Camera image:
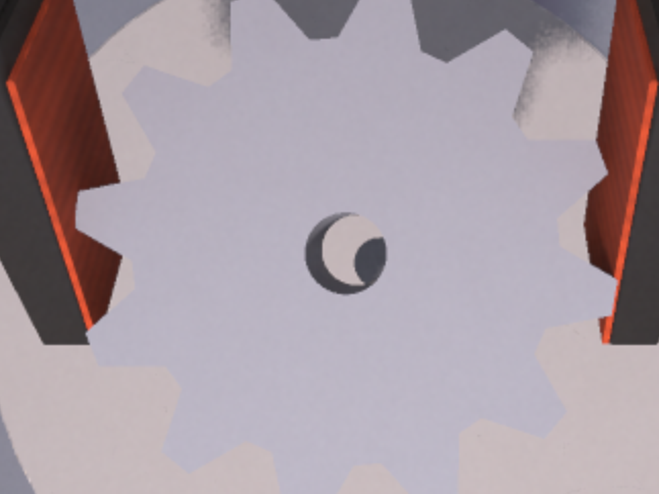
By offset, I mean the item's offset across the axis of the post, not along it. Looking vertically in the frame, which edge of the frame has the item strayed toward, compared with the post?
The top edge

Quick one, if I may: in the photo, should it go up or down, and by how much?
Down, 2.8 mm

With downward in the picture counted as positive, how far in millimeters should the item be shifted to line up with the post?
+2.8 mm

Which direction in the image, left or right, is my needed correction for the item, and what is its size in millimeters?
Left, 0.8 mm

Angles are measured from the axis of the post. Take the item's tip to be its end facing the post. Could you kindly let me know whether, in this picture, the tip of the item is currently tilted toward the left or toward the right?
The tip is tilted toward the left.

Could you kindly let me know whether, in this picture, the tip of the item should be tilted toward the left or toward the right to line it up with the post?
The tip should be tilted toward the right.
